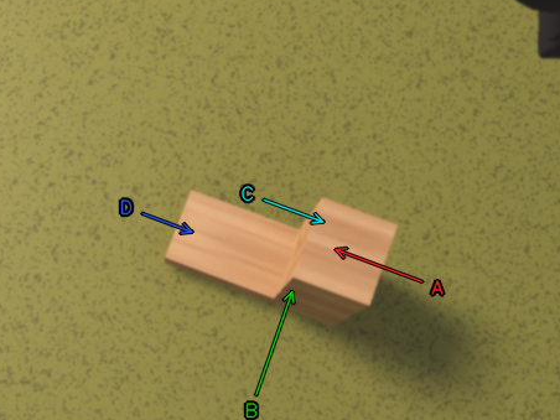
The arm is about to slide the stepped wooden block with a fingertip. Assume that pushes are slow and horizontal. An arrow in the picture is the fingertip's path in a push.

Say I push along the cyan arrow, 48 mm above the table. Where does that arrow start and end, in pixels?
From (263, 199) to (322, 221)

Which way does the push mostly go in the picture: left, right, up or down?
right

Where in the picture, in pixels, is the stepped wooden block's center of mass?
(302, 261)

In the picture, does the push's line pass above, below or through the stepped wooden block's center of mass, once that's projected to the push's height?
Above it

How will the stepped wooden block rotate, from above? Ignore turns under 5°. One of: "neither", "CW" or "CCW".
CW
